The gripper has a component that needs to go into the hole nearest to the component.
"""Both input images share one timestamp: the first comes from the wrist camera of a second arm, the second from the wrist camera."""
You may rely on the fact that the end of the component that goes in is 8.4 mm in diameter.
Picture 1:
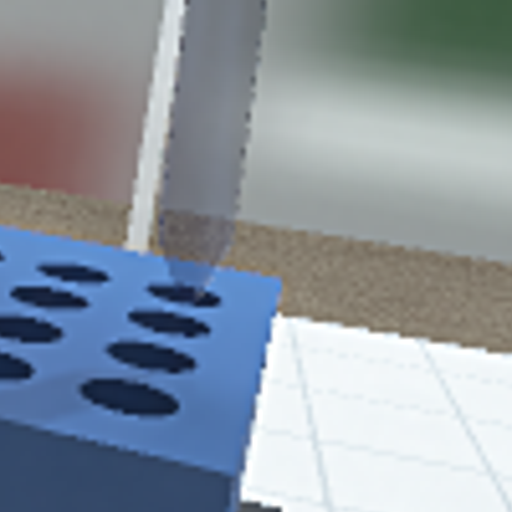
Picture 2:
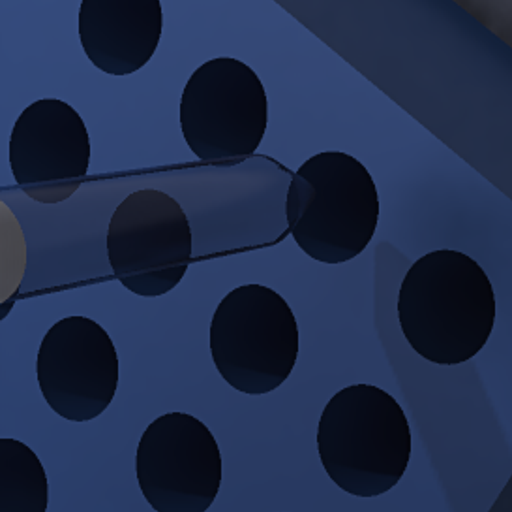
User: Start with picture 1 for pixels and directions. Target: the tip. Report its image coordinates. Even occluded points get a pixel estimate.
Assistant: (187,299)
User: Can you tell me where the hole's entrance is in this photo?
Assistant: (151,356)
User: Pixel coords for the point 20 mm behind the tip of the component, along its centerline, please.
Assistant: (208,133)
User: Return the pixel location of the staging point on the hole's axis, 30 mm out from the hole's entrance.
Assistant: (193,110)
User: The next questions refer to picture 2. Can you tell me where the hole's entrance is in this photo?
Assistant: (331,207)
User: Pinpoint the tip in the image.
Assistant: (305,192)
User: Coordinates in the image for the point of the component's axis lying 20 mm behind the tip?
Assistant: (168,216)
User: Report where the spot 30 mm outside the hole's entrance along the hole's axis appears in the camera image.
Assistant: (103,206)
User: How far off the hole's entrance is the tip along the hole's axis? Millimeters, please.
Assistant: 8.4 mm
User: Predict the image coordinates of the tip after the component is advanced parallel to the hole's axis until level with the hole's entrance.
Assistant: (361,193)
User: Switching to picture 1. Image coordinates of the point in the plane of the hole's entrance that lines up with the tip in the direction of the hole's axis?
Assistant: (175,366)
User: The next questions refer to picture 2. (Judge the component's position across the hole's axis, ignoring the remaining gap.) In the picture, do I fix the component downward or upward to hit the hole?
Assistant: Fix it downward in the picture.
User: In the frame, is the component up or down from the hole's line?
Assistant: It's up from the line in the frame.
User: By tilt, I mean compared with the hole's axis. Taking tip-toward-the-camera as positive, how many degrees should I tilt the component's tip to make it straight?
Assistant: 5 degrees
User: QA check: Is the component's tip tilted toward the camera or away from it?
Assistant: The tip is tilted 5° away from the camera.
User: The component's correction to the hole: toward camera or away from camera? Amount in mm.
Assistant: Away from camera, 3.4 mm.
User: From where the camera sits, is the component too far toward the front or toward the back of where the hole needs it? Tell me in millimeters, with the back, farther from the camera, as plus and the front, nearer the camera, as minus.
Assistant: -3.4 mm
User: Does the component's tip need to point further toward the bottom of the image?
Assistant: Yes
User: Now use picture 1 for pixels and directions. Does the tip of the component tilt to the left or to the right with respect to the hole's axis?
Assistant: right
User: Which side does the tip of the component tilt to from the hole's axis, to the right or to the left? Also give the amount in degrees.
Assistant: 3° right
